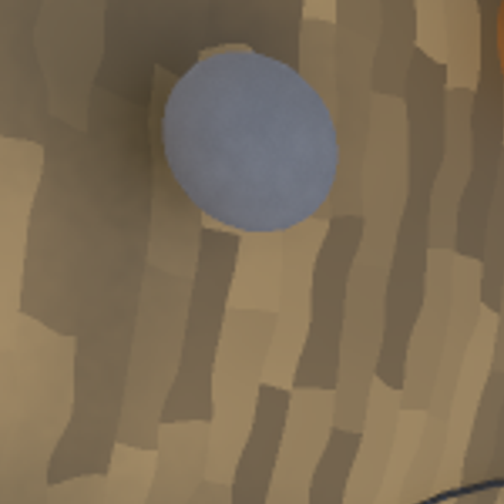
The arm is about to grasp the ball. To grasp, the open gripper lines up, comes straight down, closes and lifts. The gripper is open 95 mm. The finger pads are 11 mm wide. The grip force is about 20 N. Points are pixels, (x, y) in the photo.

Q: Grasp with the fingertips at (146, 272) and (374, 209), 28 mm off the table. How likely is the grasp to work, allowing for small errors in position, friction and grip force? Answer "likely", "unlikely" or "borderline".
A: unlikely
